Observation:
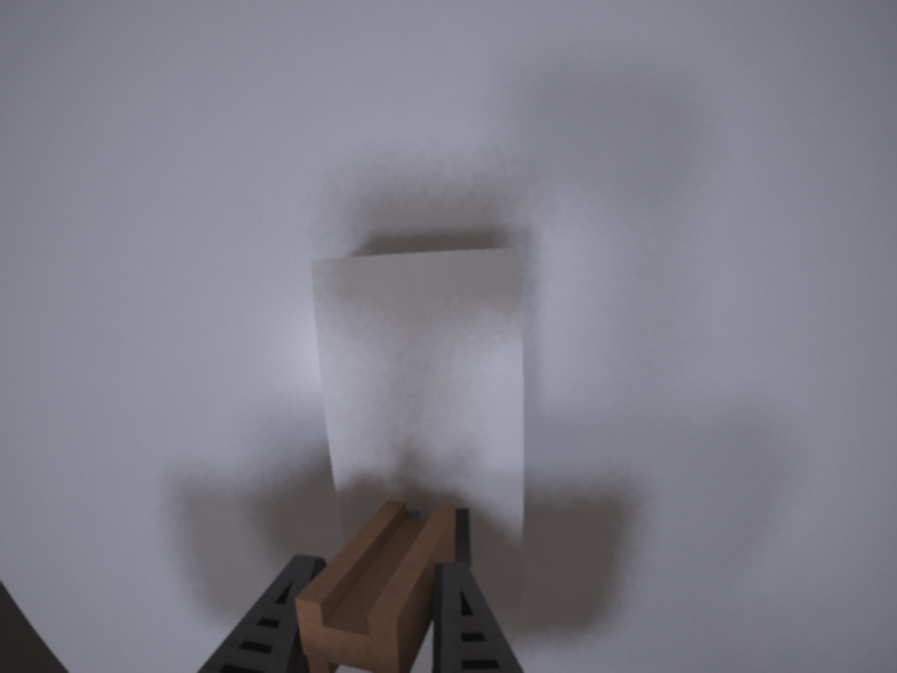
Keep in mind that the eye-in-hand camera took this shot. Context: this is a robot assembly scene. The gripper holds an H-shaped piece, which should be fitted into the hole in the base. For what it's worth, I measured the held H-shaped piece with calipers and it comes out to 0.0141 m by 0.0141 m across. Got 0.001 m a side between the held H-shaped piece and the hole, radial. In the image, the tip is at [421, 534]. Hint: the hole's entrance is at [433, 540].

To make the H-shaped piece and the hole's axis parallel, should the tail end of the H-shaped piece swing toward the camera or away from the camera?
away
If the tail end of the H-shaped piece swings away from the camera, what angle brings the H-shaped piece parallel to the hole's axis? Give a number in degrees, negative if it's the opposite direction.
7.1
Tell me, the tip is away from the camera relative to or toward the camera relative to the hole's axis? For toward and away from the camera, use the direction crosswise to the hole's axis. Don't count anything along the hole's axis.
toward
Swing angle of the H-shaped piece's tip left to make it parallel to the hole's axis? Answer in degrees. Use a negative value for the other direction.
12.1
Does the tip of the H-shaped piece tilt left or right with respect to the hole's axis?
right
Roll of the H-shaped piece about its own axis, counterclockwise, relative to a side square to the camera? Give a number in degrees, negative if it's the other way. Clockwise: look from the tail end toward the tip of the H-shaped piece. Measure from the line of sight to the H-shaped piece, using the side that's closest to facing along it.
27.7
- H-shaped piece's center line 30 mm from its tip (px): [372, 612]
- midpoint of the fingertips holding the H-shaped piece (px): [384, 581]
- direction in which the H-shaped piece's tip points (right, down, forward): [0.20, -0.01, 0.98]
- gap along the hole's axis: 2.5 mm
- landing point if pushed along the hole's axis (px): [422, 528]
